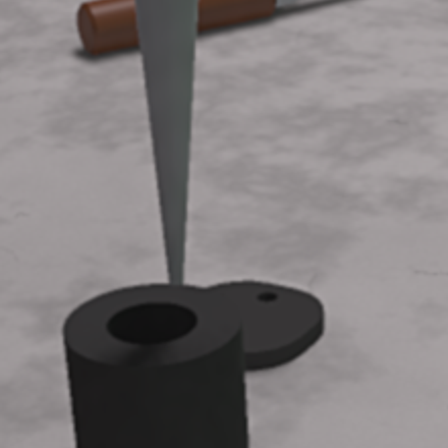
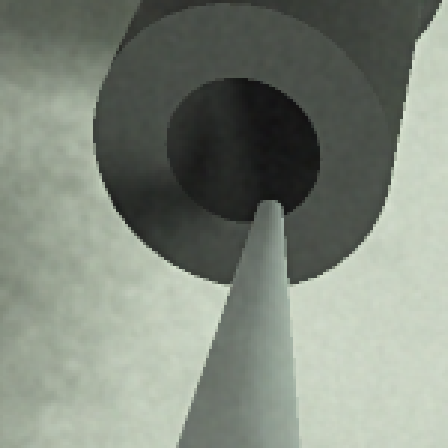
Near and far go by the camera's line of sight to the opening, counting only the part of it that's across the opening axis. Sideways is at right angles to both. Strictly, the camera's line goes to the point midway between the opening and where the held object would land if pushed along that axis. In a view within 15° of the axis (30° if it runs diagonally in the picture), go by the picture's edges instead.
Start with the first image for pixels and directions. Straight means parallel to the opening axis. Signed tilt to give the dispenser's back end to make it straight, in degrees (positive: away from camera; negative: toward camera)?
-3°
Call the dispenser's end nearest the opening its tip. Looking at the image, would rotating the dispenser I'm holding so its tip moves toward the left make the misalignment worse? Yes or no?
Yes
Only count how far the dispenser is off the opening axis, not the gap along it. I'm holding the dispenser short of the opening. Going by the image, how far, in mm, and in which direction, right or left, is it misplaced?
3.5 mm, right
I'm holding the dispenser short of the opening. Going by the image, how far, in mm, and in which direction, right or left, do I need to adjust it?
3.5 mm, left
